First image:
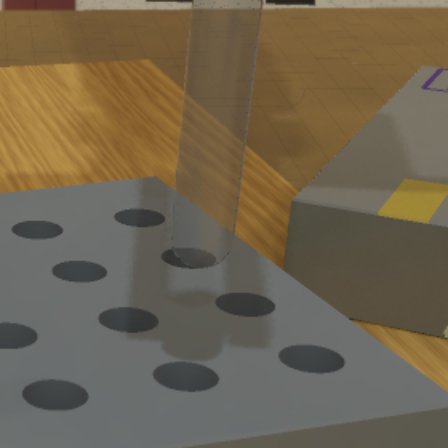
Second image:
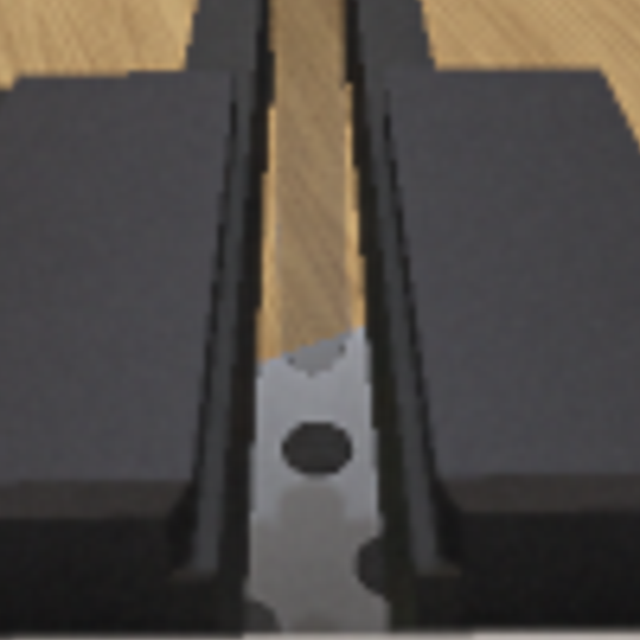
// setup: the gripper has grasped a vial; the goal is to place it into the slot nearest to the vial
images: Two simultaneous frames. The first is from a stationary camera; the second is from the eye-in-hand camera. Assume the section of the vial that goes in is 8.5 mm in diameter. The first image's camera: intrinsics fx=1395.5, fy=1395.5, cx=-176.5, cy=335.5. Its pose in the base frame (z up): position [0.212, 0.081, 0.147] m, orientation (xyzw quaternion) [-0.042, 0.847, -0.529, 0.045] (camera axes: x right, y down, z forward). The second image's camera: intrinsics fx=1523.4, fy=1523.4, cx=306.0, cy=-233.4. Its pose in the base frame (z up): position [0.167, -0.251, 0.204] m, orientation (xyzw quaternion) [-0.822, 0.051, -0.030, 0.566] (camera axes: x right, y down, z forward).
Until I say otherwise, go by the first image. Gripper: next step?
Tilt the vial's upper end 9.5° away from the camera, pivoting on its lower end. Shift the vial 3.3 mm toward the camera. Then guide it straight in.

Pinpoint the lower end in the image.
(199, 263)

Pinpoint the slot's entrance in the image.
(185, 376)

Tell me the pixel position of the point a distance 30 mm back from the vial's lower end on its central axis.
(220, 64)

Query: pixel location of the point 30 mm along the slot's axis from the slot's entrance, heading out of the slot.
(204, 177)

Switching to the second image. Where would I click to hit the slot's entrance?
(317, 448)

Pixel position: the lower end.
(313, 366)

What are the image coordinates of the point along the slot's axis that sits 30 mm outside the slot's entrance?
(316, 256)

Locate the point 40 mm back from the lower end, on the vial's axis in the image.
(308, 58)

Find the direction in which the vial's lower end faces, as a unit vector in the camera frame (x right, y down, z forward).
[0.01, 0.98, 0.20]

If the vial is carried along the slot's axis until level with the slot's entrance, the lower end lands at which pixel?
(313, 468)

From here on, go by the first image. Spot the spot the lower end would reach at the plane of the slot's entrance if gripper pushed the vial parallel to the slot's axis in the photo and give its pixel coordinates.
(189, 366)

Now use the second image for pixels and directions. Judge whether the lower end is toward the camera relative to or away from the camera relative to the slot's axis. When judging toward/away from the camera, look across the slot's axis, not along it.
Toward

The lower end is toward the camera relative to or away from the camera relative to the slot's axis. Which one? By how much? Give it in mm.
Toward, 3.3 mm
